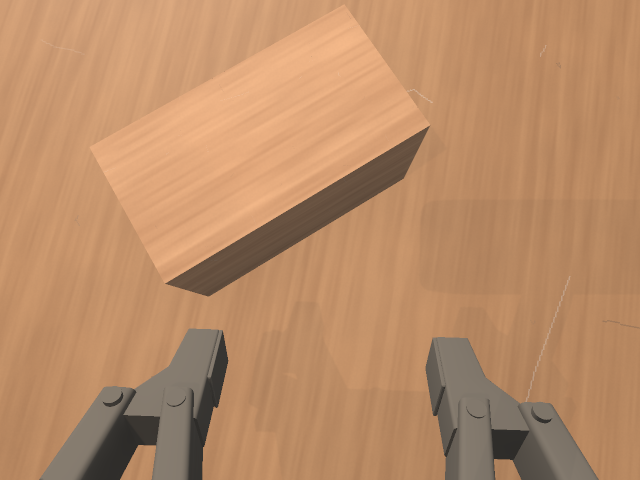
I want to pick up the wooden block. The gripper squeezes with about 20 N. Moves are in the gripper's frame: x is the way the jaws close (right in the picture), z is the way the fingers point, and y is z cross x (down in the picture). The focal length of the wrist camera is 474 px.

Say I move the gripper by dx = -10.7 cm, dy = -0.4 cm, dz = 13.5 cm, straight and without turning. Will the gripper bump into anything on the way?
Yes

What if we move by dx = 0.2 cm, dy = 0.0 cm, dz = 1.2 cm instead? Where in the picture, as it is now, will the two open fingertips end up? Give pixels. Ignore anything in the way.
[241, 314] and [431, 320]

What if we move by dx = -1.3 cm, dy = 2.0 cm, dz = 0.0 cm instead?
[192, 385] and [376, 392]

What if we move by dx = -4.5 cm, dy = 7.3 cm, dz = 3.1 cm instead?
[156, 391] and [288, 396]

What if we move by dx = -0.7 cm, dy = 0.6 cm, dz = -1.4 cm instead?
[191, 399] and [405, 407]
